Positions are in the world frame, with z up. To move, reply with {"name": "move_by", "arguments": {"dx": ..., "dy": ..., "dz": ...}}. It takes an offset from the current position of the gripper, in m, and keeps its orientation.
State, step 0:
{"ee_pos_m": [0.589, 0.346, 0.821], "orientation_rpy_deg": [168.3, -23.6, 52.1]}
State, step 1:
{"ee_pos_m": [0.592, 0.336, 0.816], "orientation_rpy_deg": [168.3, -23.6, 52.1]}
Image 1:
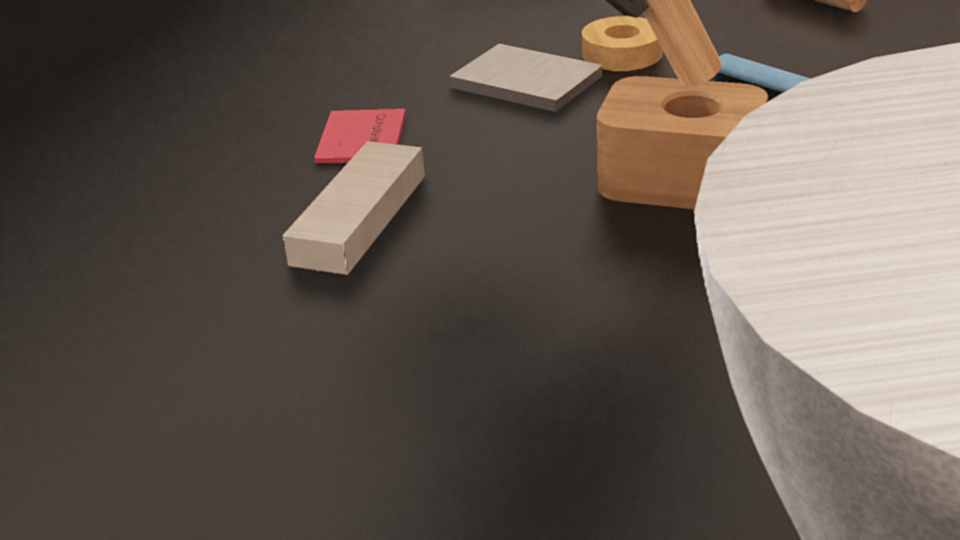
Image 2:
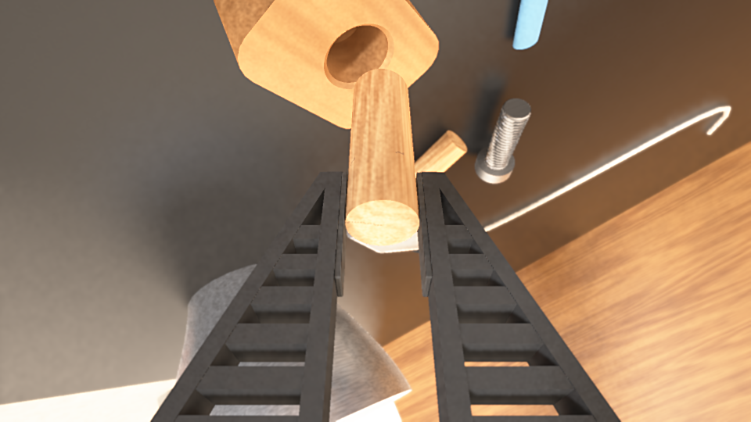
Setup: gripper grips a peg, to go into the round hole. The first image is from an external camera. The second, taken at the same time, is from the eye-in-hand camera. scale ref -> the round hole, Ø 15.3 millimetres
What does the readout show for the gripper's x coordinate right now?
0.592 m

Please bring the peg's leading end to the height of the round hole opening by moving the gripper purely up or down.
{"name": "move_by", "arguments": {"dx": 0.000, "dy": 0.000, "dz": -0.010}}

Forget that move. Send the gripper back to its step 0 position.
{"name": "move_by", "arguments": {"dx": -0.003, "dy": 0.010, "dz": 0.005}}
